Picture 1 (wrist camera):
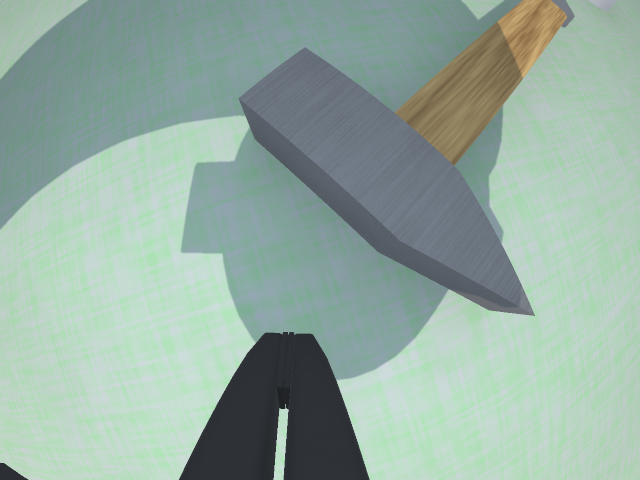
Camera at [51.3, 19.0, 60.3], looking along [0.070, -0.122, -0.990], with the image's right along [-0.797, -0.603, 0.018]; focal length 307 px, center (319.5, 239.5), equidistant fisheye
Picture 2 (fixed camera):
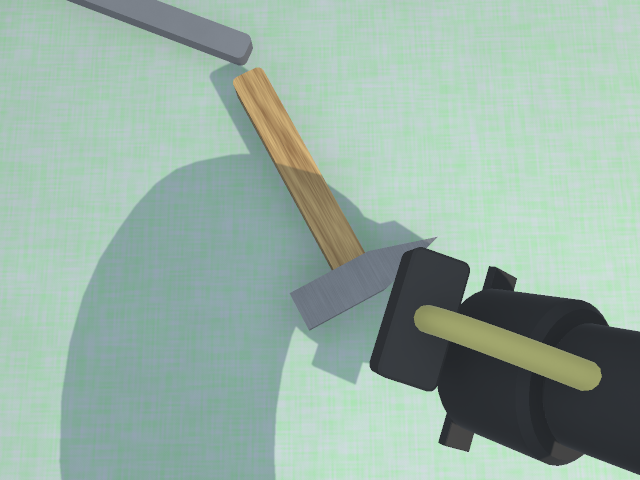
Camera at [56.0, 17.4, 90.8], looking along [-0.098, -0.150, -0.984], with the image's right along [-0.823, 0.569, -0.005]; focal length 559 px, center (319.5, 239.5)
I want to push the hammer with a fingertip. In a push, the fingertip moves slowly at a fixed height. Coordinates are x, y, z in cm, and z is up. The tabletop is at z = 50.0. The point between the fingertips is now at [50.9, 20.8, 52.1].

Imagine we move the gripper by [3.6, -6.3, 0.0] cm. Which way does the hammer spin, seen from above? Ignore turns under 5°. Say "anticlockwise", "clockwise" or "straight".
clockwise

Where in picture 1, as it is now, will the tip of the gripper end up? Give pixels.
[325, 100]

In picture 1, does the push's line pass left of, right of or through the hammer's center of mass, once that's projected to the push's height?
Left of it

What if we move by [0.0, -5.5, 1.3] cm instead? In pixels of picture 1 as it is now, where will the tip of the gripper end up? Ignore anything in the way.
[420, 170]

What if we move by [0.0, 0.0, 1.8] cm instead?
[282, 360]
